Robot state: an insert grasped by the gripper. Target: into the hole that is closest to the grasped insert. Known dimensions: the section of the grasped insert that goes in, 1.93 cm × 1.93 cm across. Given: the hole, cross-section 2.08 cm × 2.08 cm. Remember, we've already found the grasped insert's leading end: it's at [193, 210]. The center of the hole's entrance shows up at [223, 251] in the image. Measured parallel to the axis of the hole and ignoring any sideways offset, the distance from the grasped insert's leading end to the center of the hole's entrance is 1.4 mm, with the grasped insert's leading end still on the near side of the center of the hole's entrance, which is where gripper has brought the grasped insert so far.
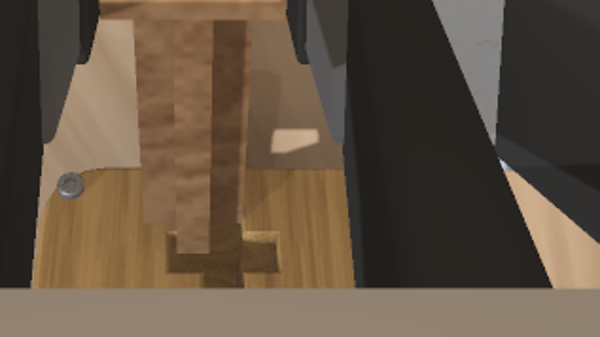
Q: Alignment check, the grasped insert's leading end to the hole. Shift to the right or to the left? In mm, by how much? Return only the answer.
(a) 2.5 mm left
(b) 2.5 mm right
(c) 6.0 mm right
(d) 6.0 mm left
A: c
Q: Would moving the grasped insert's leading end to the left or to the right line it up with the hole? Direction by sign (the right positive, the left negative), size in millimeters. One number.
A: +6.0
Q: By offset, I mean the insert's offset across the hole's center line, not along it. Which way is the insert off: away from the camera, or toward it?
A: away
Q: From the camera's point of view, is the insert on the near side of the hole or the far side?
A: The far side.
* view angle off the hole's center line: 31°
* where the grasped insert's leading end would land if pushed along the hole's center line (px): [193, 214]
